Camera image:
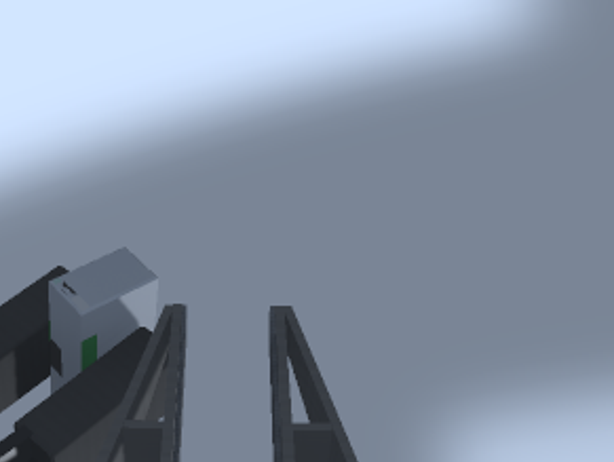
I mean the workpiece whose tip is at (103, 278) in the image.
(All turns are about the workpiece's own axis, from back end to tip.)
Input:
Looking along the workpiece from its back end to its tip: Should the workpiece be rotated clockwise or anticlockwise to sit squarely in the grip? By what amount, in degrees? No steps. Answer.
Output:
9 deg clockwise
